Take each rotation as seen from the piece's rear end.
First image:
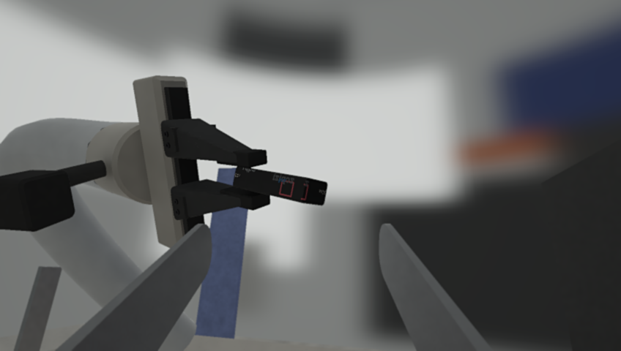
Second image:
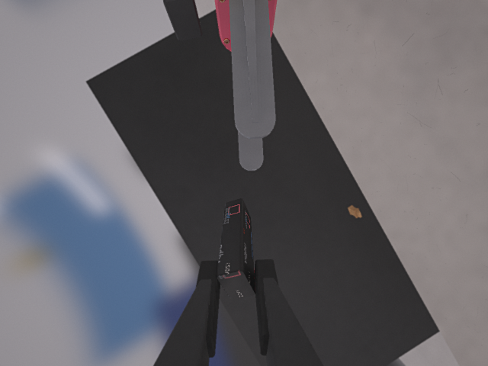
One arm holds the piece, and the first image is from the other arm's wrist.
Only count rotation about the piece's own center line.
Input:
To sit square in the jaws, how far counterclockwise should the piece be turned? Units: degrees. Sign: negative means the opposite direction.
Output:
-19.9
